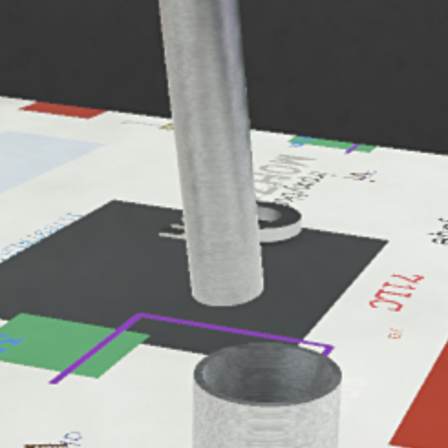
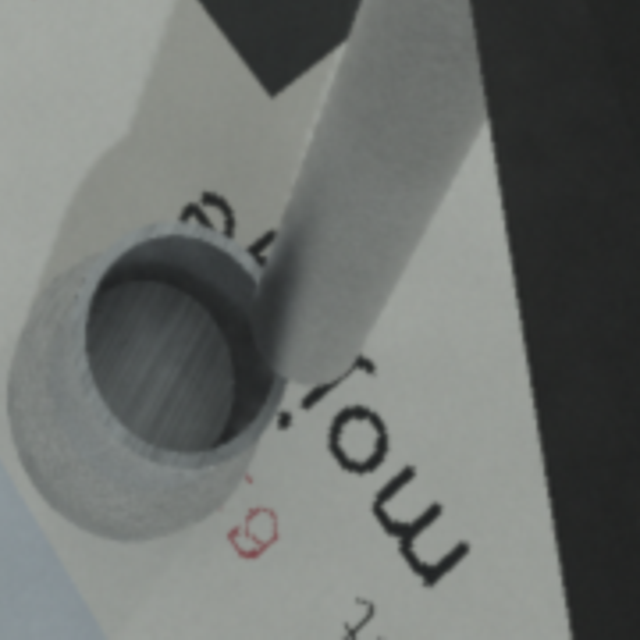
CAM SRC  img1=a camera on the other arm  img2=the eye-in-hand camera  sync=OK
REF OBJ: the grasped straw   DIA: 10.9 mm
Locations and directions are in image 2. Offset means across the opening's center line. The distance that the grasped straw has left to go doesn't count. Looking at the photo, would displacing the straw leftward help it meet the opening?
Yes
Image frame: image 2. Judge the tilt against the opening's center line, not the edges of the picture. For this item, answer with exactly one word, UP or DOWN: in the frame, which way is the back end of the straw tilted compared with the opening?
UP
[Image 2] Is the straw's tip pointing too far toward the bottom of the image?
Yes
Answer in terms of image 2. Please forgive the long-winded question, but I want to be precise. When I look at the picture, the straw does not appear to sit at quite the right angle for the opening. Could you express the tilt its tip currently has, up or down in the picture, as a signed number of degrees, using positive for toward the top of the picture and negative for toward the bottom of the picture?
-8°
